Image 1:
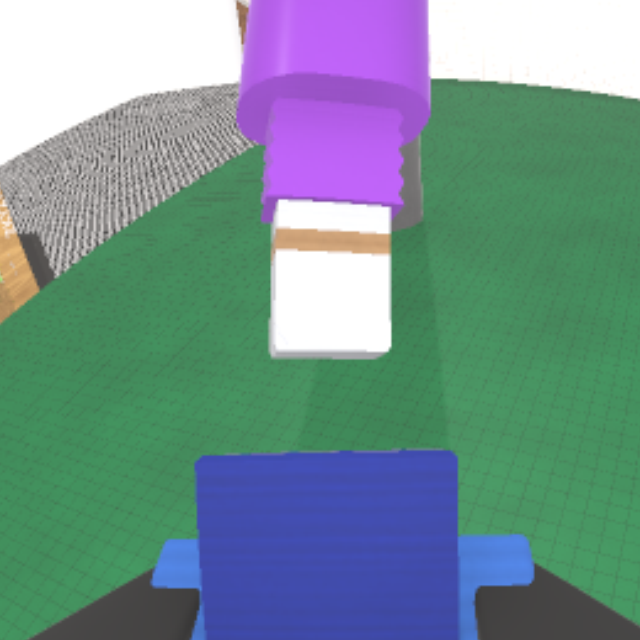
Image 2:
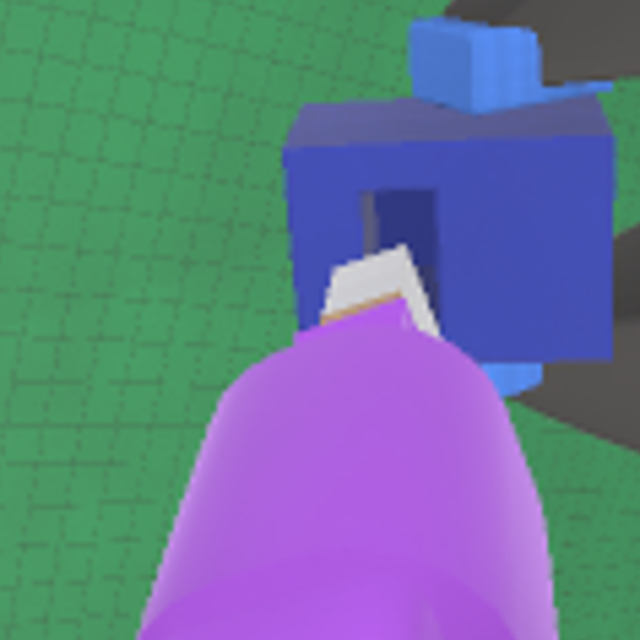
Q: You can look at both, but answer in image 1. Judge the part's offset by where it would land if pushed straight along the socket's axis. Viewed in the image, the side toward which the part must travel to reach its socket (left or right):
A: Right
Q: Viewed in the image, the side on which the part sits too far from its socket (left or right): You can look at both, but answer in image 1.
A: Left
